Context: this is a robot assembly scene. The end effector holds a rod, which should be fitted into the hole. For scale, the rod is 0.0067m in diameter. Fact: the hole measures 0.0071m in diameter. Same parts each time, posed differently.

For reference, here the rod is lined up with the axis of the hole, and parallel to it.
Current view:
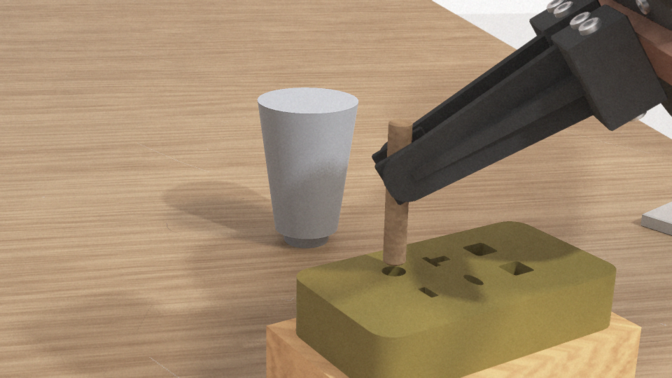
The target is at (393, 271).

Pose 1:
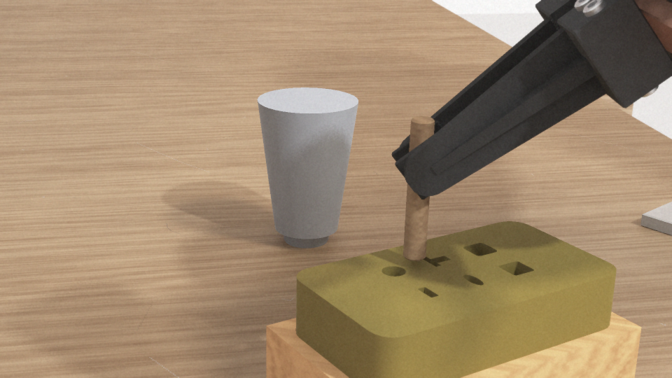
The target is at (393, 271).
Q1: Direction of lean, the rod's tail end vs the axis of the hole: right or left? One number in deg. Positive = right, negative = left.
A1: 1

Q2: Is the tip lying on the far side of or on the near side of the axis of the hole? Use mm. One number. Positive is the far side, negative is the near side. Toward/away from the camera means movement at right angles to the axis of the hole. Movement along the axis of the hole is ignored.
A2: 5.1

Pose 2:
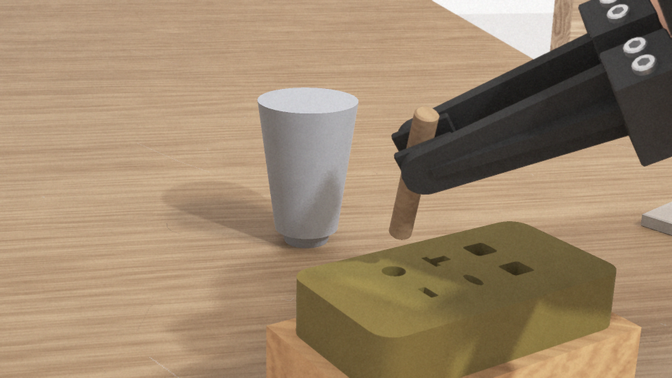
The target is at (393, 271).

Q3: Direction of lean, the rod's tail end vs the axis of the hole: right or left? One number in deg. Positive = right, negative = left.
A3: 8

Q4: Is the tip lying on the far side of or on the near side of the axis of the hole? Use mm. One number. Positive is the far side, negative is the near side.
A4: 1.2

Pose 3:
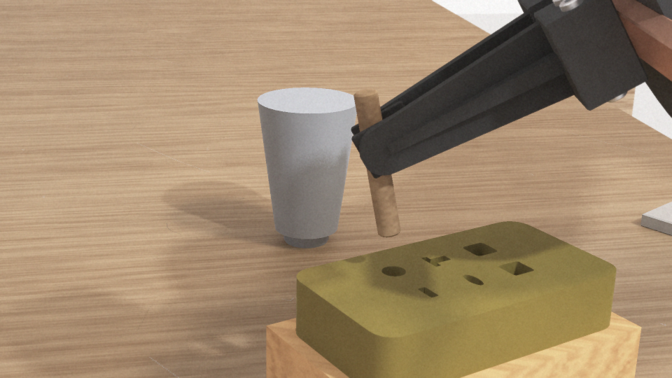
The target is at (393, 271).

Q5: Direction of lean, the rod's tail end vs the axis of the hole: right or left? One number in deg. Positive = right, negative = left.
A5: -11

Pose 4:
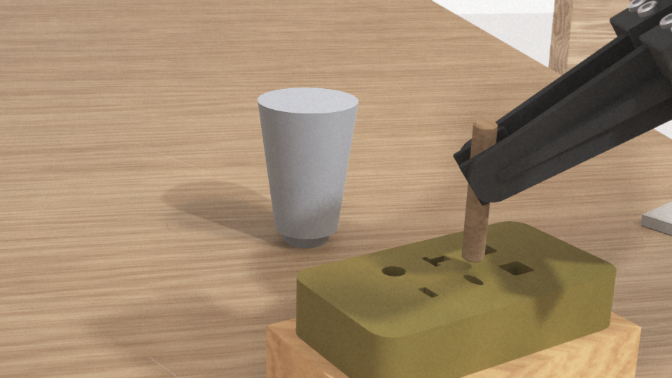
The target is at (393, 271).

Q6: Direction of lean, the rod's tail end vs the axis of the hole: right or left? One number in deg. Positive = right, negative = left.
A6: 1

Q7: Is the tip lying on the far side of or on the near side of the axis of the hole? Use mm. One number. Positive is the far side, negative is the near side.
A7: 4.8

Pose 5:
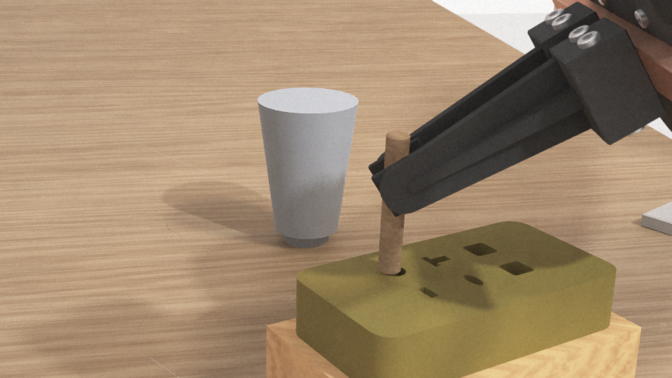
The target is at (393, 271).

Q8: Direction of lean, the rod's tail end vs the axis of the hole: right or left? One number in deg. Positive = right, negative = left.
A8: 1

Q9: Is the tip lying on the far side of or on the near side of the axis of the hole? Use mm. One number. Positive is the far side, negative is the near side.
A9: -0.4

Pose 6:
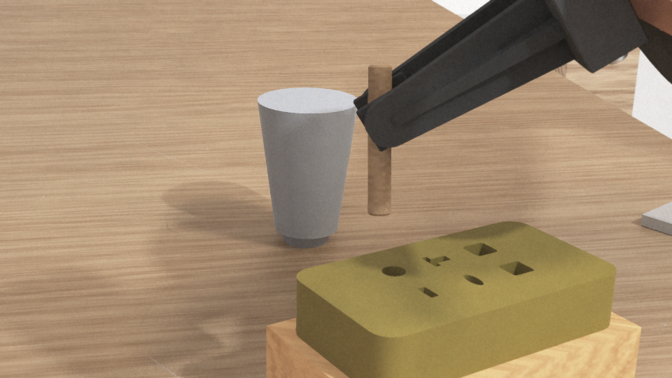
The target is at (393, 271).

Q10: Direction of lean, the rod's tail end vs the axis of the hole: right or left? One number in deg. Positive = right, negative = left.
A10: -2

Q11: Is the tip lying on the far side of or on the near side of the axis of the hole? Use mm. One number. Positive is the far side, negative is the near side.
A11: -0.4

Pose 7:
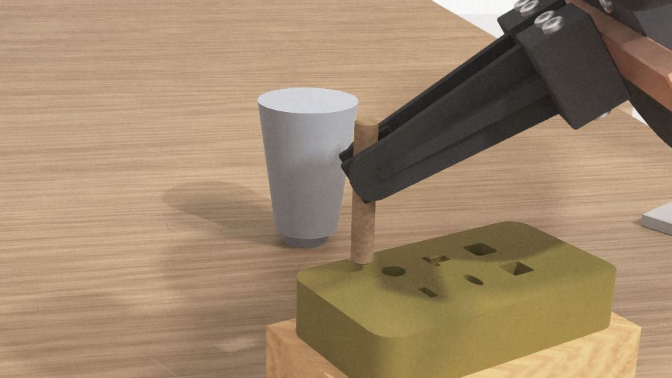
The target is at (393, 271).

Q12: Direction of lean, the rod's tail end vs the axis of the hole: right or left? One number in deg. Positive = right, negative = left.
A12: 0

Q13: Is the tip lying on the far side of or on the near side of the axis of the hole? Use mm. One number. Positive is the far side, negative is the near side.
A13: -0.7
